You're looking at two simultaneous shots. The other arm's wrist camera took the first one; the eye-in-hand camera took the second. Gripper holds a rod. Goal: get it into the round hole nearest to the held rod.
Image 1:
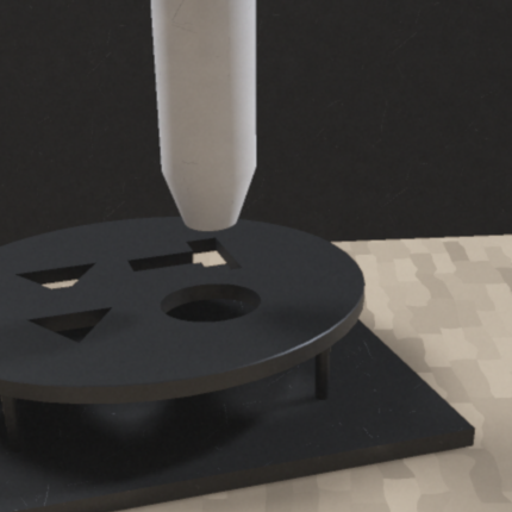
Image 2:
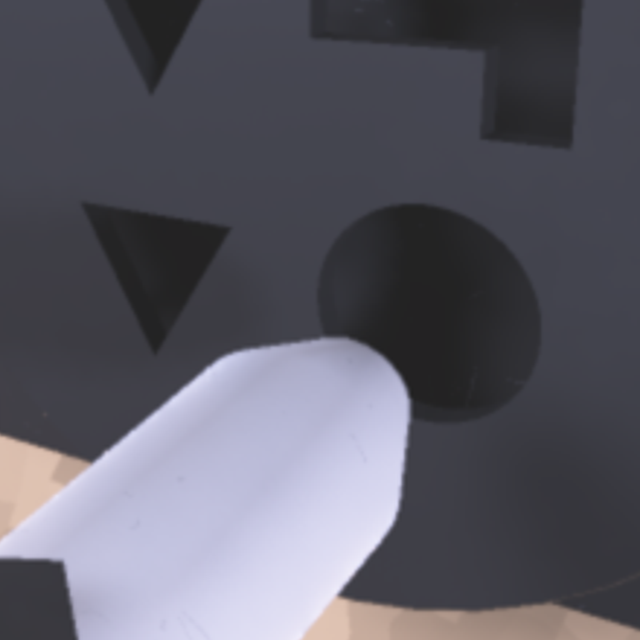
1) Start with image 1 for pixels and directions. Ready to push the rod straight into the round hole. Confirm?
Not yet. Tilt the rod's back end 5.0 deg away from the camera, pivoting on its tip. Then slide it straight in.
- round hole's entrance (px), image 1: (210, 302)
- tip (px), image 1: (210, 220)
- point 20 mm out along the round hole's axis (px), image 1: (207, 247)
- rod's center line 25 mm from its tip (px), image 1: (208, 146)
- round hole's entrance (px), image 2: (423, 314)
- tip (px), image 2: (348, 396)
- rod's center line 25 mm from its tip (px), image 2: (263, 481)
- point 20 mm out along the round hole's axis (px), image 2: (370, 357)
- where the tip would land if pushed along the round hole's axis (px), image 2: (430, 328)
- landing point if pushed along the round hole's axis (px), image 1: (214, 303)
